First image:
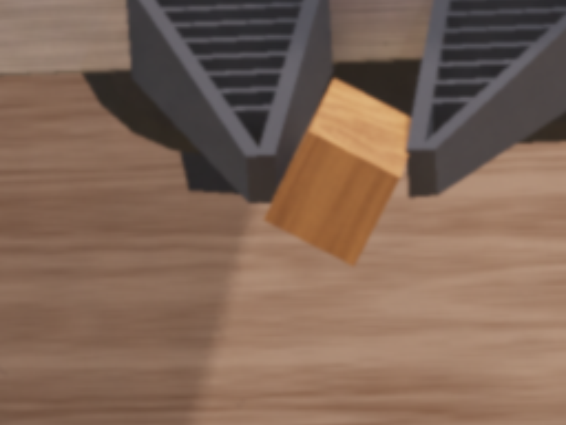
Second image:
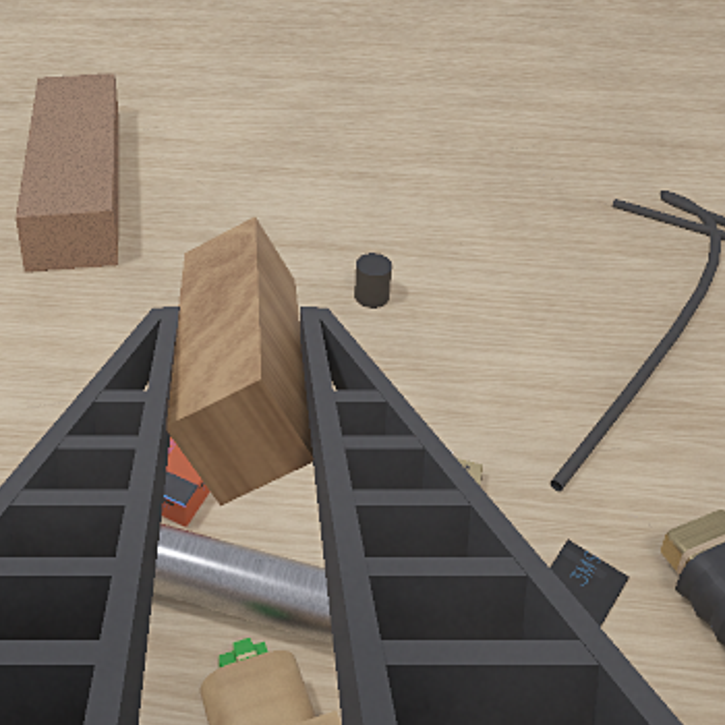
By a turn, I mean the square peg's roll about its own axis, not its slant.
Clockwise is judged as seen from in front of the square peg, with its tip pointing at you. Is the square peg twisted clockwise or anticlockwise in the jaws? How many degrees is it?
Clockwise, 30 deg
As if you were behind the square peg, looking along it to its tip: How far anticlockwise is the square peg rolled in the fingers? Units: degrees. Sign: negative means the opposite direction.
+30
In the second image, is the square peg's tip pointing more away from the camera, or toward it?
Away
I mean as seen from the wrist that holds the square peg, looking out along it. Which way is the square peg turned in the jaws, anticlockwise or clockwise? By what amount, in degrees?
Anticlockwise, 30 deg
